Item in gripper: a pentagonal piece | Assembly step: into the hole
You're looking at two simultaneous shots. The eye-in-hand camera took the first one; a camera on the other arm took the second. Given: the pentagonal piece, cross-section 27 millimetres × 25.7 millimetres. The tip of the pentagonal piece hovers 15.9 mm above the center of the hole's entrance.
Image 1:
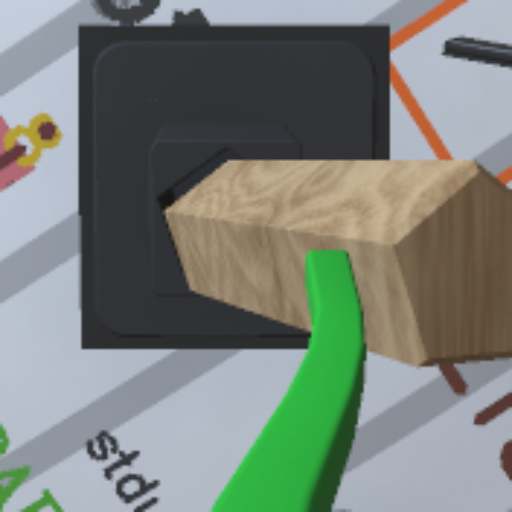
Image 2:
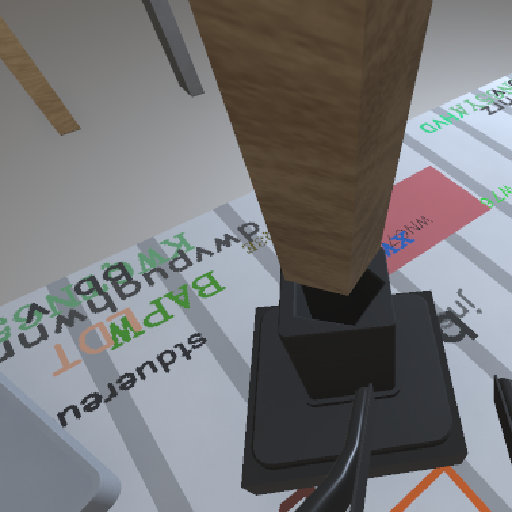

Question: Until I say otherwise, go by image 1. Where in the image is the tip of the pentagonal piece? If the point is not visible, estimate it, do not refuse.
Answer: (227, 231)

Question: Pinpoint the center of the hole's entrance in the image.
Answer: (226, 219)

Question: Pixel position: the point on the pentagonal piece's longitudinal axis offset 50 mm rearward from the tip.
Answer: (321, 247)

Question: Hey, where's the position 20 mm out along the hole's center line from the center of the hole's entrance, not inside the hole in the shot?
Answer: (227, 234)

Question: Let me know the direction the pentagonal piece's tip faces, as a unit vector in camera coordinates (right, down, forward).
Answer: [-0.29, 0.03, 0.96]

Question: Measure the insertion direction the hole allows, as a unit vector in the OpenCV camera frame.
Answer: [0.00, -0.07, 1.00]

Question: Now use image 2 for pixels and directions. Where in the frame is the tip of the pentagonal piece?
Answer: (328, 252)

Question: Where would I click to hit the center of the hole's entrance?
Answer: (335, 287)

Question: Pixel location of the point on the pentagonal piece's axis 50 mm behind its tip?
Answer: (319, 100)

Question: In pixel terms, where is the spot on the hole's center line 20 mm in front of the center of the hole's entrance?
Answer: (325, 241)

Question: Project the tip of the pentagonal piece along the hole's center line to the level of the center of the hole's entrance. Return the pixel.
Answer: (335, 287)

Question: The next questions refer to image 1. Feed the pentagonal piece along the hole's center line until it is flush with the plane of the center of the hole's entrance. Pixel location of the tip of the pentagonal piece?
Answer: (226, 219)

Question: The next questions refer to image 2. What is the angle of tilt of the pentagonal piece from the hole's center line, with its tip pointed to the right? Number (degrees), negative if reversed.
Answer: -4

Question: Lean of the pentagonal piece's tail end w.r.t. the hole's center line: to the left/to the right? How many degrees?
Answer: Right, 4 degrees

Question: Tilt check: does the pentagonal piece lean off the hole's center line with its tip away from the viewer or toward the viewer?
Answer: Away

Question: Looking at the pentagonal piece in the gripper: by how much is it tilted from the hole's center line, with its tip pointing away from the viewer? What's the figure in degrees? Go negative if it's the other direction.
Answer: +18

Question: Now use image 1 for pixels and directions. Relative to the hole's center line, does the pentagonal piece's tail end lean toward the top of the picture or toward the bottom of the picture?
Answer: Up

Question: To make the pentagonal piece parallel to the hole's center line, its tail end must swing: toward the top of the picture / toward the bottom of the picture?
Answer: Down
